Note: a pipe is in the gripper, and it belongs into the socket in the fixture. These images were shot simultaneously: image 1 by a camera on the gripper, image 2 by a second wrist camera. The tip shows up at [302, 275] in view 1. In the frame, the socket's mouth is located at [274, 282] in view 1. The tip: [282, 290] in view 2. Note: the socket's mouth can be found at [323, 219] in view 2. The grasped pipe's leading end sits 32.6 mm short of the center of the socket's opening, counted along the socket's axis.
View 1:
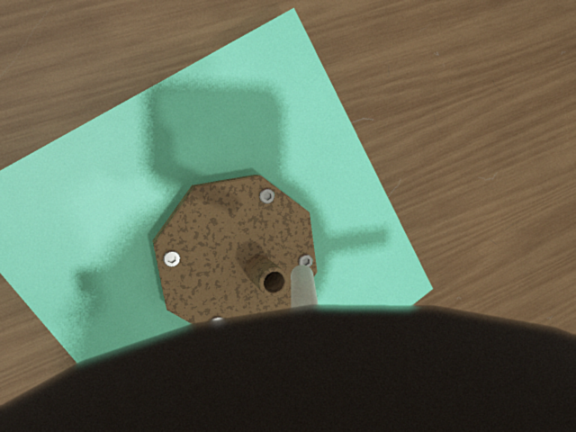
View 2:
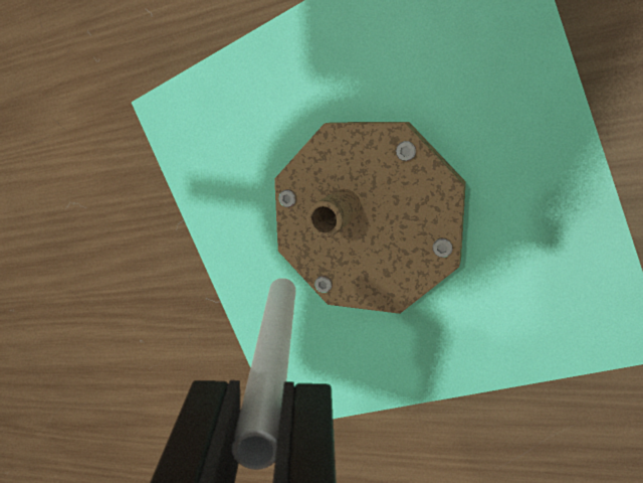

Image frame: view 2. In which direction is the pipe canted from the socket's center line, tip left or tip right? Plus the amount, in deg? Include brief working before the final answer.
Tip at [282, 290]
50 mm back along its center line: [263, 404]
If it were straight, that would be at [166, 391]
The difference has a component of 89.2 px right
At about 5.17 px/mm, that's 89.2 / 5.17 = 17.3 mm
Its back end leans asin(17.3 / 50) = 20° that way, so its tip points left
=> 20° left

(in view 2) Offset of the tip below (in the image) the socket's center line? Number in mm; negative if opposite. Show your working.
Tip at [282, 290], socket at [323, 219]
Gap along the axis ≈ 32.6 mm
Pushed straight in, it lands at [323, 254]
Its miss has a component of 34.9 px down in the image
Scale that way ≈ 2.99 px/mm
Offset = 34.9 / 2.99 = 11.7 mm
=> 11.7

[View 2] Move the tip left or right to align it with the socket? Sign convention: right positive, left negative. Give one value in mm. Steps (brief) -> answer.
Tip at [282, 290], socket at [323, 219]
Gap along the axis ≈ 32.6 mm
Pushed straight in, it lands at [323, 254]
Its miss has a component of 0.1 px left
Scale that way ≈ 2.94 px/mm
Offset = 0.1 / 2.94 = 0.0 mm
=> 0.0

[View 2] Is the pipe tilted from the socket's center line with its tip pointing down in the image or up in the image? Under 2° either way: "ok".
ok
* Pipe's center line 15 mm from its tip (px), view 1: [303, 291]
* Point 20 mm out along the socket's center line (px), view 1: [292, 298]
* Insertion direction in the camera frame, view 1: [-0.34, -0.13, 0.93]
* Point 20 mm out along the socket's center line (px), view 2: [300, 236]
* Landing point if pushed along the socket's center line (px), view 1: [270, 253]

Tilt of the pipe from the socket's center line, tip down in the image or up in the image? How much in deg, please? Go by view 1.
2° up
